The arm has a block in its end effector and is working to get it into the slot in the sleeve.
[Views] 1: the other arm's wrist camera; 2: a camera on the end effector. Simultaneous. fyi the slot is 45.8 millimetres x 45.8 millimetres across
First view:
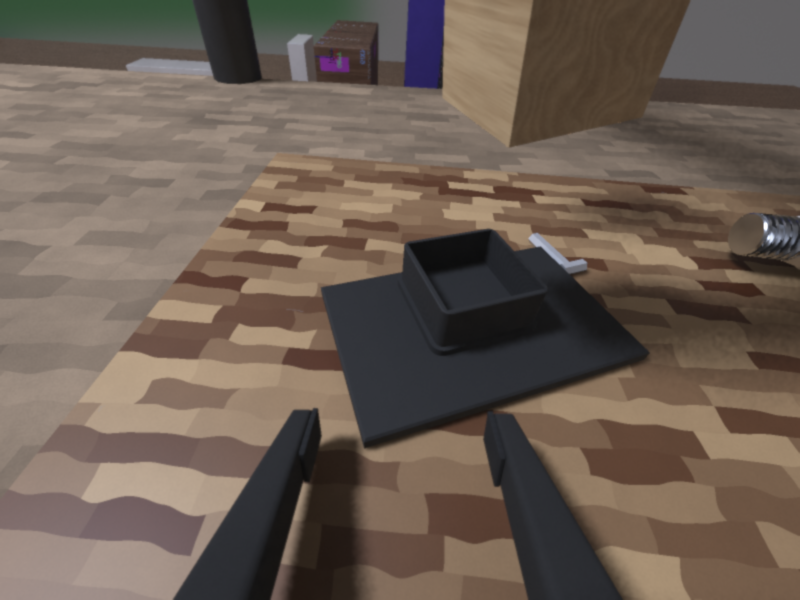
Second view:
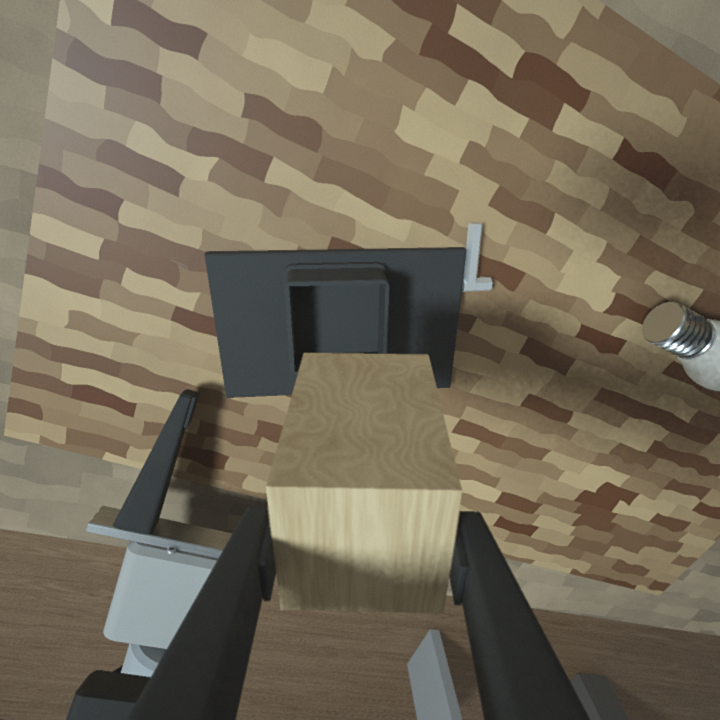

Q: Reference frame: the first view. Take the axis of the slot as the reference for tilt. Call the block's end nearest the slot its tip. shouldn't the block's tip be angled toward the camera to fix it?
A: yes
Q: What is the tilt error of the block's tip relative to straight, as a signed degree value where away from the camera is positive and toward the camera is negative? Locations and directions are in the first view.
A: +4°
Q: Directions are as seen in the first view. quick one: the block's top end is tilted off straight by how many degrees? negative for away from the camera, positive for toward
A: +4°
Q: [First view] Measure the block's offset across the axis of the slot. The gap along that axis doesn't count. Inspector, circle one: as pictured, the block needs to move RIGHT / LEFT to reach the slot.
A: Left
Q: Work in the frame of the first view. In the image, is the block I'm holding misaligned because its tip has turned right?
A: Yes
